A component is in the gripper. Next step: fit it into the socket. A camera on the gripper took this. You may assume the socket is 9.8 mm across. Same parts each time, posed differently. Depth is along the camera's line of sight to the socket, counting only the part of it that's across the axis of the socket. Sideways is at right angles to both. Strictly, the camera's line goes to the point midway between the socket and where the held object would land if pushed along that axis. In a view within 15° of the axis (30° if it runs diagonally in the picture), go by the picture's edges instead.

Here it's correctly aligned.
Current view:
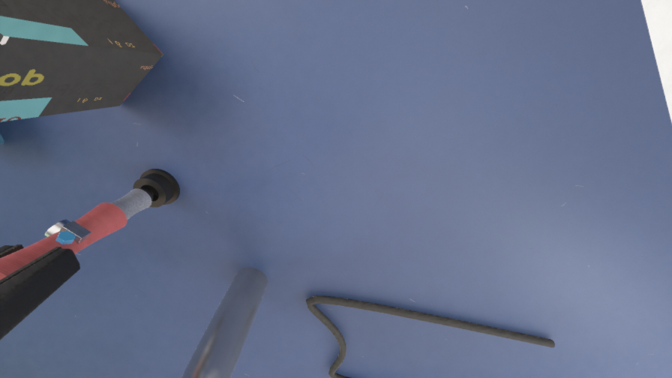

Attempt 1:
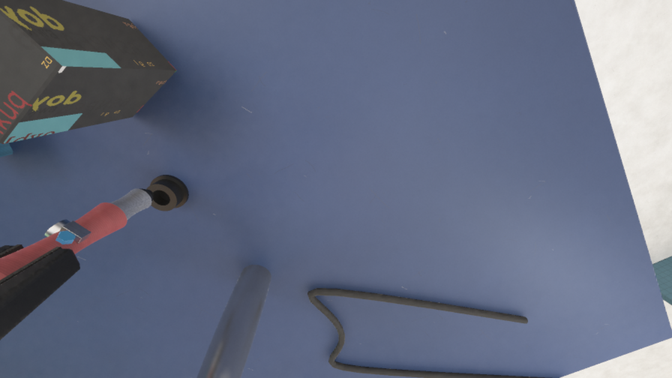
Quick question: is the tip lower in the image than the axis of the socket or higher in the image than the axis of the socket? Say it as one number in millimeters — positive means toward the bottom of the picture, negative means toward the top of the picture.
-5
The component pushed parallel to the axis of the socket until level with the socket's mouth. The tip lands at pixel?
(157, 187)
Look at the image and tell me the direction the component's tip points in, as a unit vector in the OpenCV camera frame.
[0.06, -0.41, 0.91]
